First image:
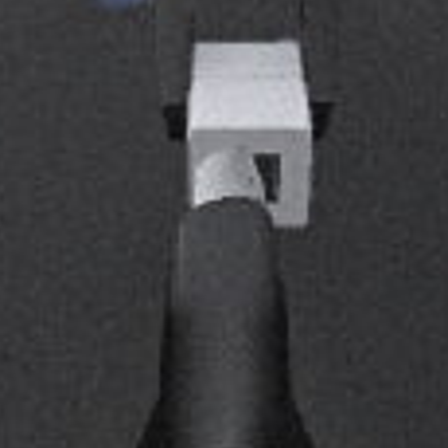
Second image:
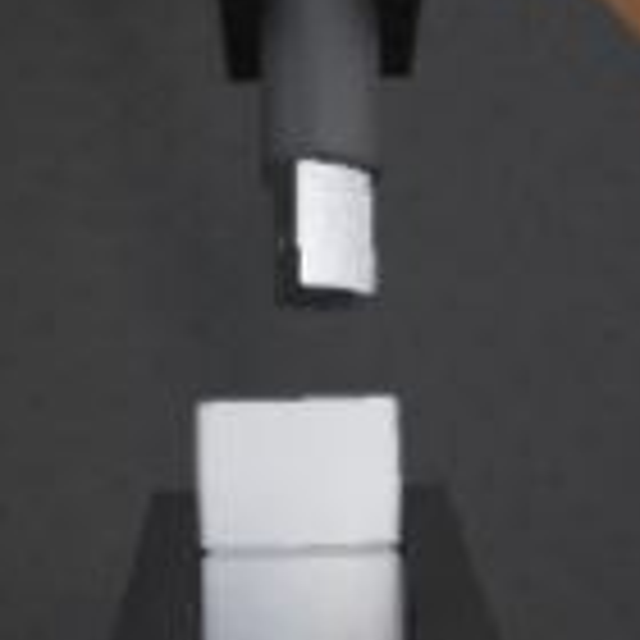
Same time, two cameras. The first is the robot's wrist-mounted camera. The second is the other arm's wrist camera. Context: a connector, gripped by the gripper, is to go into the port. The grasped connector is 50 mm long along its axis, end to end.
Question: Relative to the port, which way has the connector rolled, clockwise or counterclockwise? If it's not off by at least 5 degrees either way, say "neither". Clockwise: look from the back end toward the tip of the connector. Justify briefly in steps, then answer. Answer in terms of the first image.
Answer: Across its tip, its midline runs from [204, 180] to [256, 166]
Matched to the port, that would run from [202, 173] to [257, 173]
So it's rolled about 18° counterclockwise
Final answer: counterclockwise
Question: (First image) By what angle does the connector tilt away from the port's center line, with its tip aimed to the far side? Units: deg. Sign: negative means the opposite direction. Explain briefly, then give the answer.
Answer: If it were straight, the connector would be seen about 38° from end-on
It's seen about 36° from end-on
Its back end leans 38 - 36 = 2° to the near side, so its tip points to the far side
Final answer: 2
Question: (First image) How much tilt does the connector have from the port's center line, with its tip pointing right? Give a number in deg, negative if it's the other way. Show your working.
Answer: Tip at [229, 173]
30 mm back along its center line: [226, 333]
If it were straight, that would be at [231, 340]
The difference has a component of 5.0 px left
At about 9.21 px/mm, that's 5.0 / 9.21 = 0.5 mm
Its back end leans asin(0.5 / 30) = 1° that way, so its tip points right
Final answer: 1
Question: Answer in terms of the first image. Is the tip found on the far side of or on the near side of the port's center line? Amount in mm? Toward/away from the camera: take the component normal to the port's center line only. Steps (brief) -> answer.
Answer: The first image: tip at [229, 173], port at [249, 179]
The second image: tip at [325, 298], port at [297, 423]
Let g be the gap along the axis, d the offset away from the first image's camera, and s the offset to the right in the first image
s ≈ -2.7 mm
In the first image it looks -0.8 mm out along the axis: 0.62 g + 0.79 d + 0.01 s = -0.8
In the second image it looks 11.5 mm out along the axis: 0.98 g - 0.22 d + 0.01 s = 11.5
Solving: g = 9.8 mm, d = -8.7 mm
Final answer: 8.7 mm to the near side
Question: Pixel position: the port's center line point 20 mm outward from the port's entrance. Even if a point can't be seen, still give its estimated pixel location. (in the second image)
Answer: [291, 232]
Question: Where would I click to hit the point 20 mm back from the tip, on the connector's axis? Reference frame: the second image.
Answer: [320, 104]
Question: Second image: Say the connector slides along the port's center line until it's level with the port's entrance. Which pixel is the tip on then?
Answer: [329, 401]
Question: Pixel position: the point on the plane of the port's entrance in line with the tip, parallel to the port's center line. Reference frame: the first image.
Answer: [229, 131]
